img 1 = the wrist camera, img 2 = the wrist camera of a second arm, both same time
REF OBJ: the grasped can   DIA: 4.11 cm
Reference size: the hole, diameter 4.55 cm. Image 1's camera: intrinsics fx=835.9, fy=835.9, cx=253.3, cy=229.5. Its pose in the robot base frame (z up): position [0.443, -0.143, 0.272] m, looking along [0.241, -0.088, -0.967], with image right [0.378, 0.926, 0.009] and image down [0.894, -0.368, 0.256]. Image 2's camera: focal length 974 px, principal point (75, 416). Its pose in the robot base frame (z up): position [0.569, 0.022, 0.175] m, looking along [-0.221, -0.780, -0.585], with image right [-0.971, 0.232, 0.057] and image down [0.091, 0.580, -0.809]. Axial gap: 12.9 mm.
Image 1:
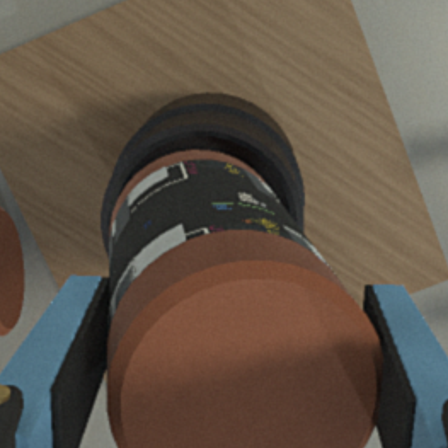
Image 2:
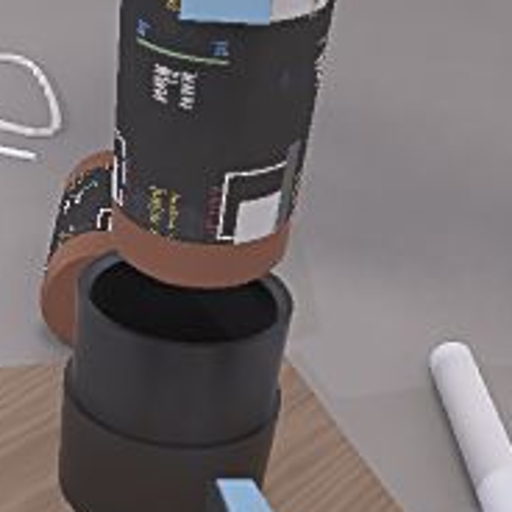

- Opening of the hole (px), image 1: (202, 224)
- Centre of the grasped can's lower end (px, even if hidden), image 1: (196, 232)
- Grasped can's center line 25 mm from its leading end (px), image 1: (206, 265)
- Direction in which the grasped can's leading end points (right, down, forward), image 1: [-0.16, -0.28, 0.95]
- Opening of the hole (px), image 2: (184, 290)
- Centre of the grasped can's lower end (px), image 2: (197, 241)
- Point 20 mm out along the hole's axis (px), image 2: (195, 214)
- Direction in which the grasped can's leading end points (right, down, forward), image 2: [-0.01, 0.72, 0.70]
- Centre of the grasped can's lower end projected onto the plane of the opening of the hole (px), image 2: (191, 289)
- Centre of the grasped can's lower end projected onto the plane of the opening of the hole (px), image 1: (198, 219)
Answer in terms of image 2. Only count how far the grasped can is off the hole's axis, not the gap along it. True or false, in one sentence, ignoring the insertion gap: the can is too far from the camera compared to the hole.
True, it is too far from the camera.
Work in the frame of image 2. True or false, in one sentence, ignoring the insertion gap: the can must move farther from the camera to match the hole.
False, it must not move farther from the camera.
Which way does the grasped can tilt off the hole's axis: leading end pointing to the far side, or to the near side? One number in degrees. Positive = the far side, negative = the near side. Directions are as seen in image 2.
9
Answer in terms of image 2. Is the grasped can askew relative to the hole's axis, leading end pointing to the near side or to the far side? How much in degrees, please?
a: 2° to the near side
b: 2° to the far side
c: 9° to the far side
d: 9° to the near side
c
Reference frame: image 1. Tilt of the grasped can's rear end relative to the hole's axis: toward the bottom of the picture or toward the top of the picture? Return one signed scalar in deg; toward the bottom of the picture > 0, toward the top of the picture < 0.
1
